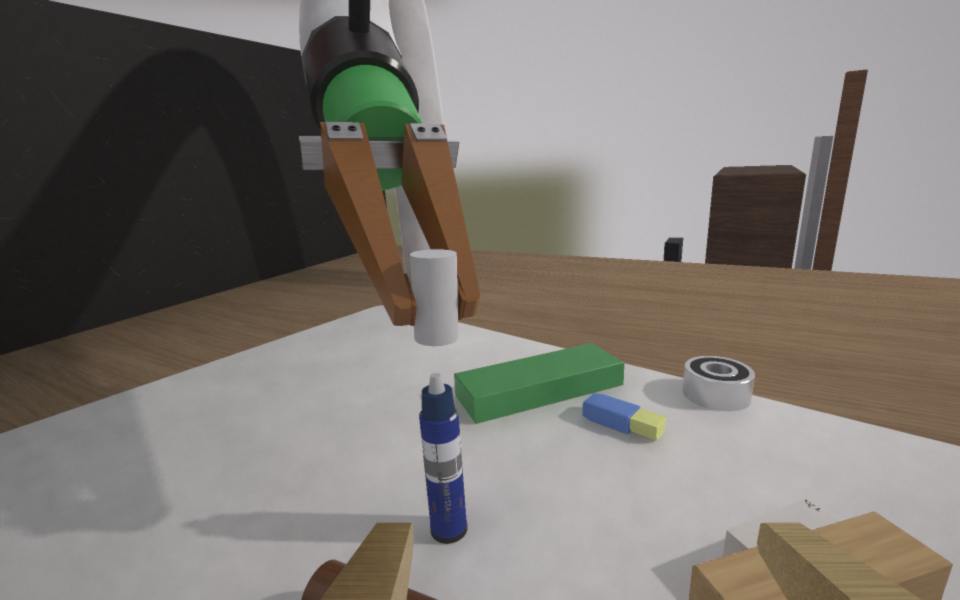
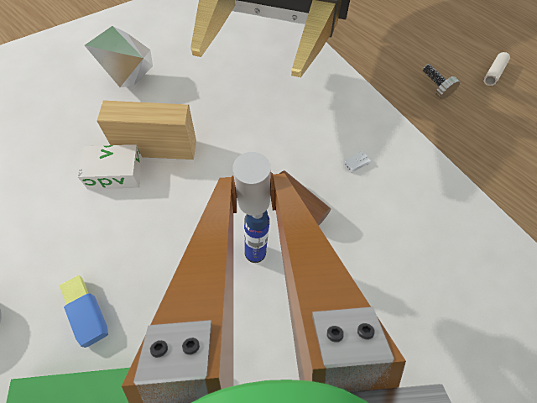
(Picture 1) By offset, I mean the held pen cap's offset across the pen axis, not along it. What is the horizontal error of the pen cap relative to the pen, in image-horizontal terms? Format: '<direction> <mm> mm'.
right 1.9 mm
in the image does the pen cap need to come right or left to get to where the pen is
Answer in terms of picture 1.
left
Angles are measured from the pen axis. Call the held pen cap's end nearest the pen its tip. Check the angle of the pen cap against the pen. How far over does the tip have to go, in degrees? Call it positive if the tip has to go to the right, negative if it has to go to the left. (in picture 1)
+3°
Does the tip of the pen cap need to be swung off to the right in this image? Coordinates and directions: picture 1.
Yes.
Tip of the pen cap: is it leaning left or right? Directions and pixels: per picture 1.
Left.
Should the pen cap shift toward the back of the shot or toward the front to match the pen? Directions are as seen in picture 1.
Toward the front
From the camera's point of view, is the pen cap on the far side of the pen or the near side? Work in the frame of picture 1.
The far side
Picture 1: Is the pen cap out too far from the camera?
Yes
